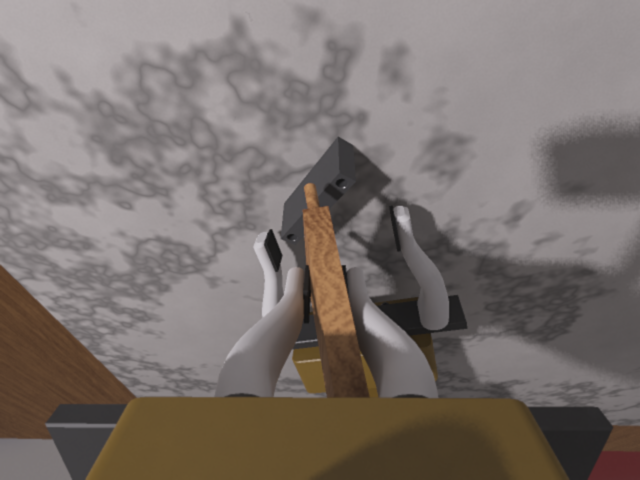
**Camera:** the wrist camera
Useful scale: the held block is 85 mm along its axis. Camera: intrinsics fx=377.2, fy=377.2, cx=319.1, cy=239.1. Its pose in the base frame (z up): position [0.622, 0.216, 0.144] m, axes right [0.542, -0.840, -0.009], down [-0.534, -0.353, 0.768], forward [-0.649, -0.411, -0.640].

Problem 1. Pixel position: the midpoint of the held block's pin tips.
[310, 216]
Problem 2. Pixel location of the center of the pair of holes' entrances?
[315, 212]
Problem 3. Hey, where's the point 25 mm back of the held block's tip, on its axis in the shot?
[319, 266]
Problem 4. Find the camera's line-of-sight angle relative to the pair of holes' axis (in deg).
46
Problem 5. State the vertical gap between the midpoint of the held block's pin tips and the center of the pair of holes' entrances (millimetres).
4.2
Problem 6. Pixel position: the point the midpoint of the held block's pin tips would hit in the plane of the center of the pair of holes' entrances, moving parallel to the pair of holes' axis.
[311, 209]
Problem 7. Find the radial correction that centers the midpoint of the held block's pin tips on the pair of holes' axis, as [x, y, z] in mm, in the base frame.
[-0.8, -2.6, 0.0]
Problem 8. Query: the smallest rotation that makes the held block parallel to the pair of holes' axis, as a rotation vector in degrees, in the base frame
[-13, 2, 0]
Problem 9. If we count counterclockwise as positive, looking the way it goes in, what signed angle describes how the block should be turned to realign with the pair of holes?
-34°
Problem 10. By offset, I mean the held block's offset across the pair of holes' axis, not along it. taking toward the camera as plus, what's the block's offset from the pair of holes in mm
+2.0 mm
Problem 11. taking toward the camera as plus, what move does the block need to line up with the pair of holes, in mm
-2.0 mm
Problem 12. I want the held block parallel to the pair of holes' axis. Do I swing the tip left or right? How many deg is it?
10 deg right
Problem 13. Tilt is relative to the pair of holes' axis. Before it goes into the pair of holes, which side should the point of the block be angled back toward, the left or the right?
It should be angled back toward the right.
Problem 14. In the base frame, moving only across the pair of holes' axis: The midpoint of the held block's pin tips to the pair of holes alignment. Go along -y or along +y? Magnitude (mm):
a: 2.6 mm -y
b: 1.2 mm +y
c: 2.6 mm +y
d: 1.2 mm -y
a
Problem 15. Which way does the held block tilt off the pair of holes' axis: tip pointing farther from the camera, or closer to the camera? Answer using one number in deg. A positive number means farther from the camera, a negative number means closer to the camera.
-8
